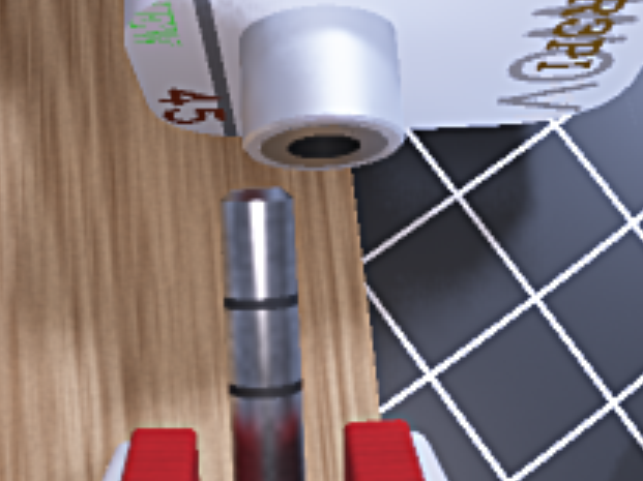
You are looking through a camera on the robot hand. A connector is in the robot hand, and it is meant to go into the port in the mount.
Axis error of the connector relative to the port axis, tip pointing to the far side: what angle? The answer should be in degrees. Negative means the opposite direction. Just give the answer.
-19
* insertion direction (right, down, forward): [-0.02, -0.93, 0.36]
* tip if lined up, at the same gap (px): [327, 218]
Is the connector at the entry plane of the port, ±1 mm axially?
no
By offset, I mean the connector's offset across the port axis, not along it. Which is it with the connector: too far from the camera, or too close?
Too close to the camera, 10.6 mm.
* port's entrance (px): [324, 146]
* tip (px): [255, 188]
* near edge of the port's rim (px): [324, 134]
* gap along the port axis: 7.1 mm
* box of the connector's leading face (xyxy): [229, 186, 281, 190]
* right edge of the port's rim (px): [360, 144]
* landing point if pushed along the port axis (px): [252, 110]
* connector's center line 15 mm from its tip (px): [264, 362]
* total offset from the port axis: 12.4 mm
